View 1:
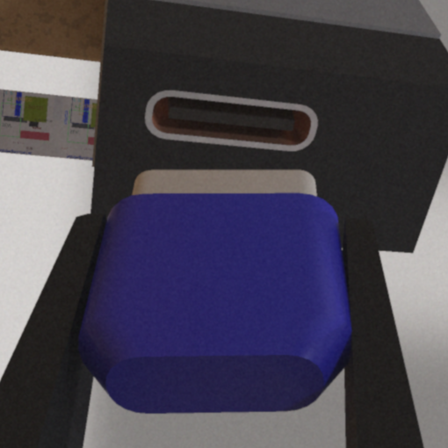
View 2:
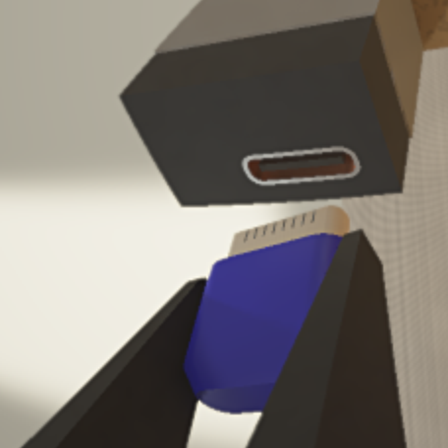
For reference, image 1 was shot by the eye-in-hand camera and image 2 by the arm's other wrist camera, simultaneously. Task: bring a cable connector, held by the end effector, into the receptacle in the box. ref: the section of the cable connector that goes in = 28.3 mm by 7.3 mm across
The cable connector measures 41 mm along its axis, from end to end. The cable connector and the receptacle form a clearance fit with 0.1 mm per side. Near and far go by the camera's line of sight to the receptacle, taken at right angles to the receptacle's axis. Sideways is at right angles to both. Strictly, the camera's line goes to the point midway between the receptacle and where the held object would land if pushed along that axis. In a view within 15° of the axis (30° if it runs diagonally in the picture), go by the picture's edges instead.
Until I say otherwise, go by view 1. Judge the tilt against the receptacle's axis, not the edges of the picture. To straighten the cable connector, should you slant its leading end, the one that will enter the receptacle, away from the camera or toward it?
toward

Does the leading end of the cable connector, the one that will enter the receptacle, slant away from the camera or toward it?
away

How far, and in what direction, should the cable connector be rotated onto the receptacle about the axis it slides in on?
10 degrees clockwise

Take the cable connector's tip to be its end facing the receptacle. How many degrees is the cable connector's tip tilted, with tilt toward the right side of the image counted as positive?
6°

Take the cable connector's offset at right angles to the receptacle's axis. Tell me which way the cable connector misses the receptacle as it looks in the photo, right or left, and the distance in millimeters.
Left, 2.8 millimeters

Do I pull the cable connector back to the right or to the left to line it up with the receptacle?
right

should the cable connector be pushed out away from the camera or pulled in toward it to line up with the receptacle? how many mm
pushed out away from the camera, 0.9 mm

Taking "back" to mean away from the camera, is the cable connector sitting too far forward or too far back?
too far forward
